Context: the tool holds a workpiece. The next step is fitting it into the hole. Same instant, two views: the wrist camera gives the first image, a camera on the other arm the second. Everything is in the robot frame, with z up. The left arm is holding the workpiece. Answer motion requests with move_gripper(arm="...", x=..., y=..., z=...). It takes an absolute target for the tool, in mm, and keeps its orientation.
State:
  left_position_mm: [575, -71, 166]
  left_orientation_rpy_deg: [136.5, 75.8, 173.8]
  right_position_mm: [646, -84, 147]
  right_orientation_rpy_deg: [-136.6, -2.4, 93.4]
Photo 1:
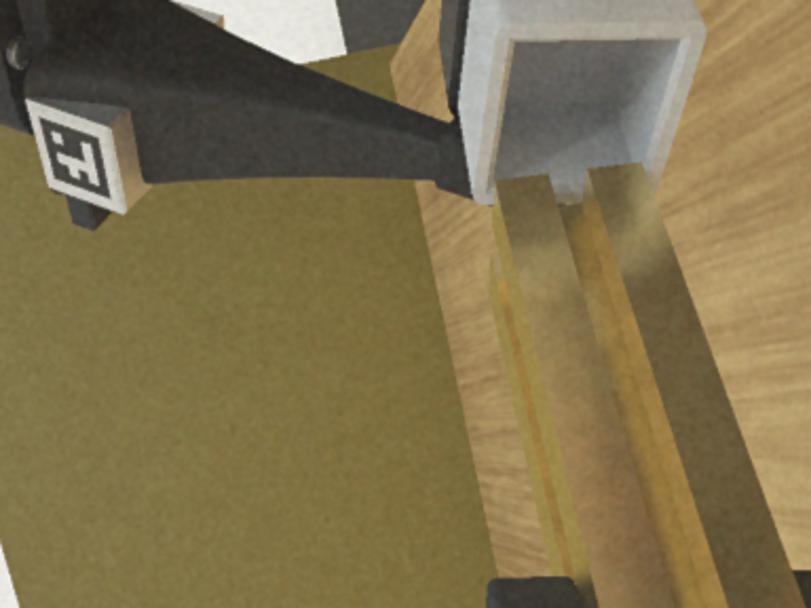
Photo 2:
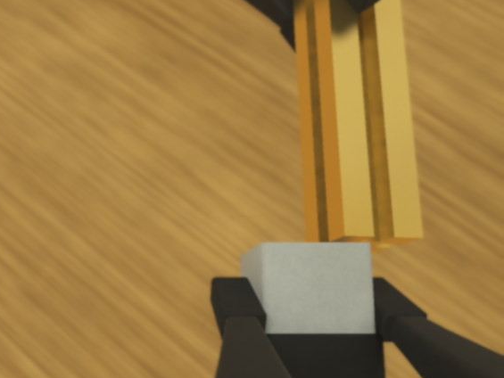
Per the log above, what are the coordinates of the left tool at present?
[575, -71, 166]
